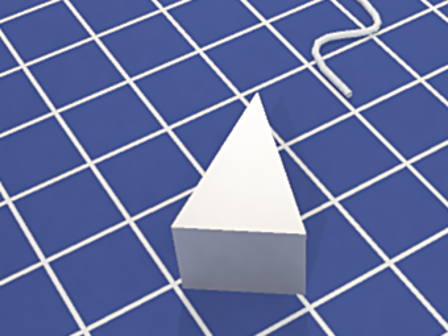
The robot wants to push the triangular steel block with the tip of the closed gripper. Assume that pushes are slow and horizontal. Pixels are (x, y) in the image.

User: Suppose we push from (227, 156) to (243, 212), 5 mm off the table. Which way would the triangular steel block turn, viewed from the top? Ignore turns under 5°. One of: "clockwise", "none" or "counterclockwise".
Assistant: clockwise
